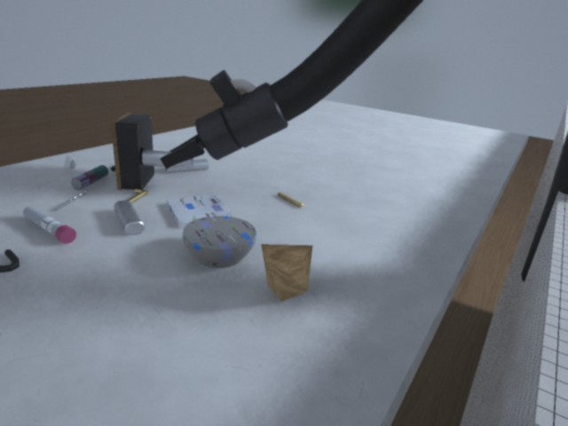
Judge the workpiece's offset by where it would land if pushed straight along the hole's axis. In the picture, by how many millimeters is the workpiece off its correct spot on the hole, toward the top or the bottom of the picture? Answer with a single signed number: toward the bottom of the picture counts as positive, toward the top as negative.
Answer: +2 mm
